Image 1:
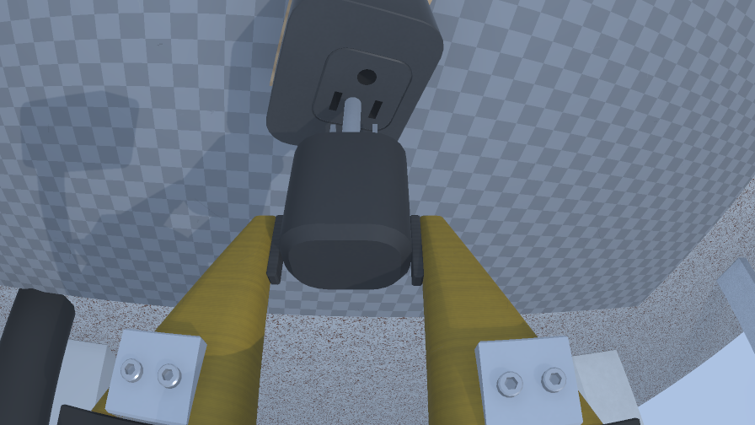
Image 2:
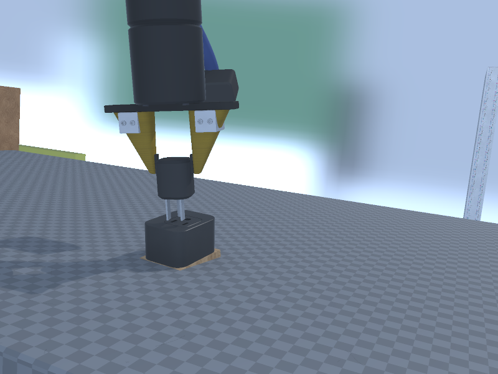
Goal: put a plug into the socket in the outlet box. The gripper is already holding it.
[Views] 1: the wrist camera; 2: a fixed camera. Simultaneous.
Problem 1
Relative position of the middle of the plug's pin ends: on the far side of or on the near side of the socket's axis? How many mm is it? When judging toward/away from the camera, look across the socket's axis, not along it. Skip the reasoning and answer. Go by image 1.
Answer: 6 mm to the far side
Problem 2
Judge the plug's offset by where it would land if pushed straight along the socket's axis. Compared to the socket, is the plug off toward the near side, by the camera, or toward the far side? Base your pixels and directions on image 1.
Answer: Toward the far side, 6 mm.
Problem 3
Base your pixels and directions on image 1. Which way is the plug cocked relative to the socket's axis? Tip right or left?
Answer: Right
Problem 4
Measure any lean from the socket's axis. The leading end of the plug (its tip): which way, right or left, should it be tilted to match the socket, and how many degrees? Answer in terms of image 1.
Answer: Left, 4°
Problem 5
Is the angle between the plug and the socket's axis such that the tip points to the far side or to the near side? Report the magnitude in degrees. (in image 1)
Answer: 1° to the far side
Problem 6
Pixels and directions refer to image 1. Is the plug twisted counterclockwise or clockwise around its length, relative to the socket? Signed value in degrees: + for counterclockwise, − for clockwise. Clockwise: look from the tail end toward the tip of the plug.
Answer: 19
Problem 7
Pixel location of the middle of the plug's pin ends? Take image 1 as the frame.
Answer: (353, 118)
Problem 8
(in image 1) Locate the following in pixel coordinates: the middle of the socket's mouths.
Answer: (360, 92)
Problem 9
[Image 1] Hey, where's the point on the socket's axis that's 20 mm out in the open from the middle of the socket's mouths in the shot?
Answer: (363, 138)
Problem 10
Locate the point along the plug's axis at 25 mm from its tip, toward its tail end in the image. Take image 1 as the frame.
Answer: (350, 179)
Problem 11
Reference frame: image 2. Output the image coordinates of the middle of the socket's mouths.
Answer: (183, 220)
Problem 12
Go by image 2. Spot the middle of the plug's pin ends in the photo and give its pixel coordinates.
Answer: (178, 218)
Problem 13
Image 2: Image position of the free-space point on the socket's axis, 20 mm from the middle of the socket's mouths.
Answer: (183, 198)
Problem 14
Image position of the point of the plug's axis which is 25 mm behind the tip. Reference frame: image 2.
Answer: (176, 189)
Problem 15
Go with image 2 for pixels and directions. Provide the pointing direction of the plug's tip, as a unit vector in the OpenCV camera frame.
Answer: [0.04, 0.98, 0.20]
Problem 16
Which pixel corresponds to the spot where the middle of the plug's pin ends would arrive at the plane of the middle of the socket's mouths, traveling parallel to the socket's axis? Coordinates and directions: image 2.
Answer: (178, 222)
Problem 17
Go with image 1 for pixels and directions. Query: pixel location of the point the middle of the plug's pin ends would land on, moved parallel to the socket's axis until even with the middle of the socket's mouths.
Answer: (353, 109)
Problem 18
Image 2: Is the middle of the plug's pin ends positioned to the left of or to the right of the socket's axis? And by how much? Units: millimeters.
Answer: 5 mm left
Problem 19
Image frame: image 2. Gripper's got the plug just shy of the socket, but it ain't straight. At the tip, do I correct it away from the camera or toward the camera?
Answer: Away
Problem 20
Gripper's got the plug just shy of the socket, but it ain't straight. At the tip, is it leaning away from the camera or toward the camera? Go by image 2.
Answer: Toward
